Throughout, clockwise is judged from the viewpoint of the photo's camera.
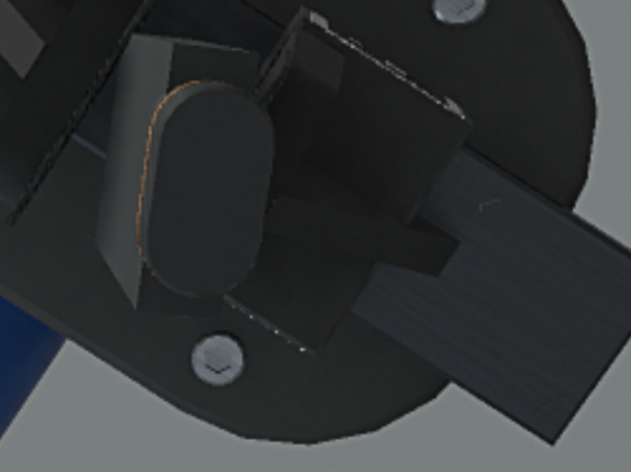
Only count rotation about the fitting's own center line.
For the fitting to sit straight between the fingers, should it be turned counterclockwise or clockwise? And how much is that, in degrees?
Clockwise, 25°
